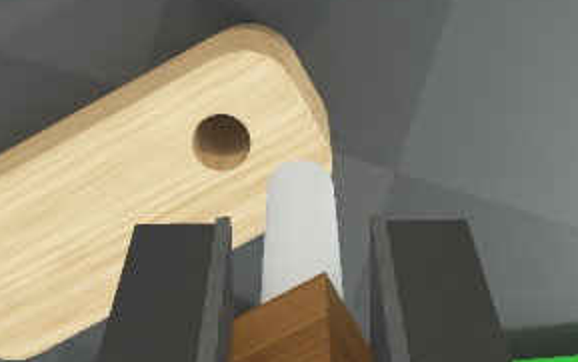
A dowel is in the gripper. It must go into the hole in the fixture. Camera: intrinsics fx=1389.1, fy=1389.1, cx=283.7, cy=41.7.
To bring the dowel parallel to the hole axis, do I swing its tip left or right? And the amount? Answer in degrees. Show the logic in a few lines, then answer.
Tip at (300, 189)
30 mm back along its center line: (302, 290)
If it were straight, that would be at (301, 272)
The difference has a component of 0.3 px right
At about 10.43 px/mm, that's 0.3 / 10.43 = 0.0 mm
Its rear end leans asin(0.0 / 30) = 0° that way
Final answer: 0°
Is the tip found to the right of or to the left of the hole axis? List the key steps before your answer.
Tip at (300, 189), hole at (221, 142)
Gap along the axis ≈ 39.8 mm
Pushed straight in, it lands at (299, 117)
Its miss has a component of 78.0 px right
Scale that way ≈ 6.87 px/mm
Offset = 78.0 / 6.87 = 11.4 mm
Final answer: right
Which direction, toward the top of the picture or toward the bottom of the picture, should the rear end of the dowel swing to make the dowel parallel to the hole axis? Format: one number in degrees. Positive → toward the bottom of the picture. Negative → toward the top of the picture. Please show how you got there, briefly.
Tip at (300, 189)
30 mm back along its center line: (302, 290)
If it were straight, that would be at (301, 272)
The difference has a component of 18.1 px toward the bottom of the picture
At about 10.01 px/mm, that's 18.1 / 10.01 = 1.8 mm
Its rear end leans asin(1.8 / 30) = 3° that way, so its tip points toward the top of the picture
Final answer: -3
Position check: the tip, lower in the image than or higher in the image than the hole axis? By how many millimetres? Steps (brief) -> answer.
Tip at (300, 189), hole at (221, 142)
Gap along the axis ≈ 39.8 mm
Pushed straight in, it lands at (299, 117)
Its miss has a component of 25.8 px toward the top of the picture
Scale that way ≈ 6.71 px/mm
Offset = 25.8 / 6.71 = 3.8 mm
Final answer: higher, 3.8 mm
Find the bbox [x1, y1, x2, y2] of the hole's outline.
[192, 114, 250, 171]
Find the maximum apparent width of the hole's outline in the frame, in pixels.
59 px
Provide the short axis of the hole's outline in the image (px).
57 px
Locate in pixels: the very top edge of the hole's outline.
(221, 113)
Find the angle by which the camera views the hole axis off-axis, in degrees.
14°
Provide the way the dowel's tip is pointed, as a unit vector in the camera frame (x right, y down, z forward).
[0.01, -0.22, 0.98]
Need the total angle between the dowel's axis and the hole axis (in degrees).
3°
